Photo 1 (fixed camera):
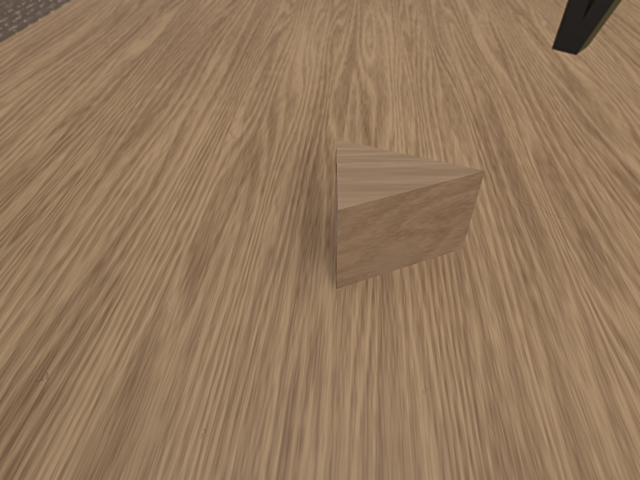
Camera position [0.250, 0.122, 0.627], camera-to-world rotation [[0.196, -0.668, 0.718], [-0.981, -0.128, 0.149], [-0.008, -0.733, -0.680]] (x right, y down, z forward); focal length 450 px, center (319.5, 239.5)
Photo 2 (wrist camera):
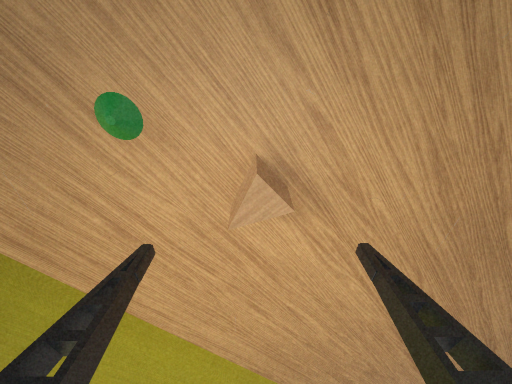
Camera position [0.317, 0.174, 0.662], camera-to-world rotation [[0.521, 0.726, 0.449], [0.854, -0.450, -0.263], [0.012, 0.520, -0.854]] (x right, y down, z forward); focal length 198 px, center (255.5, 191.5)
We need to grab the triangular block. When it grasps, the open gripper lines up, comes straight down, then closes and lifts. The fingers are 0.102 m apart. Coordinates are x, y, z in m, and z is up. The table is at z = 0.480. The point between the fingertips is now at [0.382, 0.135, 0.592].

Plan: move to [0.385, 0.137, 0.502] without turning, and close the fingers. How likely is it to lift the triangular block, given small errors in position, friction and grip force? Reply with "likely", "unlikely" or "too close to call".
too close to call
